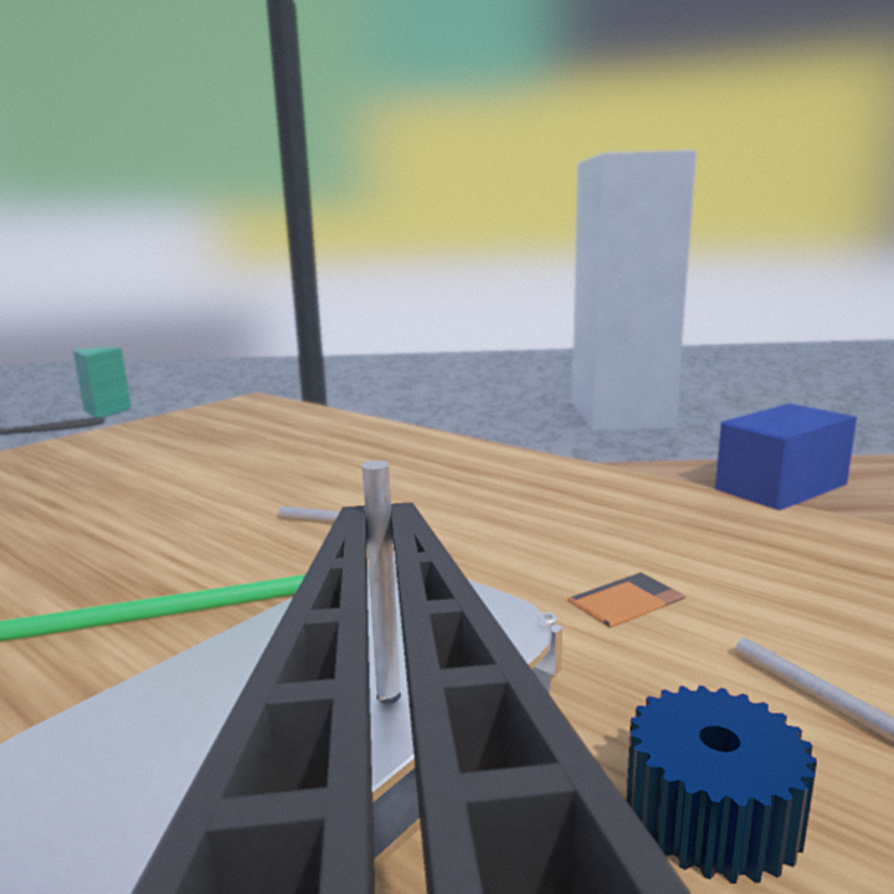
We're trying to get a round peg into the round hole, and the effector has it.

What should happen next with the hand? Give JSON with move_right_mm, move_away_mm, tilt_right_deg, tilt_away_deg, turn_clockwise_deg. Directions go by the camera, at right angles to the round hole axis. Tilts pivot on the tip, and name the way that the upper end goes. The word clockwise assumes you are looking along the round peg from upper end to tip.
{"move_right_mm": 0.0, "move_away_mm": 0.1, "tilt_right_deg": 0, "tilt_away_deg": 0, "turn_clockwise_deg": 0}
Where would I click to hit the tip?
[388, 689]
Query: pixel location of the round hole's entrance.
[388, 695]
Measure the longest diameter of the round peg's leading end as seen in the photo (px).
24 px
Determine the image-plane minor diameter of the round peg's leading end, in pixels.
15 px
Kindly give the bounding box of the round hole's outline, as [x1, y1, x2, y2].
[376, 687, 401, 703]
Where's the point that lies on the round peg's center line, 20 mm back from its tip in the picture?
[383, 599]
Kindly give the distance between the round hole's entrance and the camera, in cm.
15.3 cm
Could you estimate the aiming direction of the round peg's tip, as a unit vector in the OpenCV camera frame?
[0.03, 0.95, 0.30]
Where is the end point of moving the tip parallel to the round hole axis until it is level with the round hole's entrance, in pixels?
[388, 695]
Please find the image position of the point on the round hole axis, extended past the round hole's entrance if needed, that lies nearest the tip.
[388, 689]
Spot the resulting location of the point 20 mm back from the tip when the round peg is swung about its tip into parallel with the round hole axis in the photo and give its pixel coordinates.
[383, 599]
